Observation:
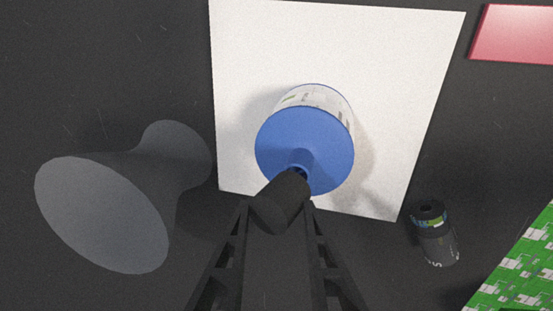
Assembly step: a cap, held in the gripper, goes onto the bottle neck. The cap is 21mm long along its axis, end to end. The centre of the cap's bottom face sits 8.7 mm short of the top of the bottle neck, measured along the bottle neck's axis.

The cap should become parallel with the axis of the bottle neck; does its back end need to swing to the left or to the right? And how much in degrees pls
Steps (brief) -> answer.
Leading end at [292, 188]
20 mm back along its center line: [268, 214]
If it were straight, that would be at [283, 217]
The difference has a component of 15.6 px to the left
At about 2.61 px/mm, that's 15.6 / 2.61 = 6.0 mm
Its back end leans asin(6.0 / 20) = 17° that way, so its leading end points to the right
Answer: 17° right

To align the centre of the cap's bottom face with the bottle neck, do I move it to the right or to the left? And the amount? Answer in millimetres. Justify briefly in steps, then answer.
Leading end at [292, 188], bottle neck at [295, 176]
Gap along the axis ≈ 8.7 mm
Pushed straight on, it lands at [295, 177]
Its miss has a component of 0.5 px to the right
Scale that way ≈ 2.15 px/mm
Offset = 0.5 / 2.15 = 0.2 mm
Answer: 0.2 mm left

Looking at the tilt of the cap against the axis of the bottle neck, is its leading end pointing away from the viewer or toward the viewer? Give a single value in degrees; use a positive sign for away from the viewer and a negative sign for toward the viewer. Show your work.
Leading end at [292, 188]
20 mm back along its center line: [268, 214]
If it were straight, that would be at [283, 217]
The difference has a component of 3.6 px away from the viewer
At about 1.98 px/mm, that's 3.6 / 1.98 = 1.8 mm
Its back end leans asin(1.8 / 20) = 5° that way, so its leading end points toward the viewer
Answer: -5

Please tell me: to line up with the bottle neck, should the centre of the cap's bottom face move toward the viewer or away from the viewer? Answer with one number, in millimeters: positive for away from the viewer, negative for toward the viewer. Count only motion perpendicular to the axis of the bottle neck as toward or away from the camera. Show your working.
Leading end at [292, 188], bottle neck at [295, 176]
Gap along the axis ≈ 8.7 mm
Pushed straight on, it lands at [295, 177]
Its miss has a component of 1.3 px away from the viewer
Scale that way ≈ 1.79 px/mm
Offset = 1.3 / 1.79 = 0.7 mm
Answer: -0.7

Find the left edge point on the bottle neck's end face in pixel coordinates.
[282, 172]

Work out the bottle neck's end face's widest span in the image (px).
29

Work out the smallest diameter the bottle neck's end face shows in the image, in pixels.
24

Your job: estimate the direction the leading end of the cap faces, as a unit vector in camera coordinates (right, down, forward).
[0.52, -0.43, 0.74]

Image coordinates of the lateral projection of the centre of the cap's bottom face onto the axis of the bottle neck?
[292, 186]
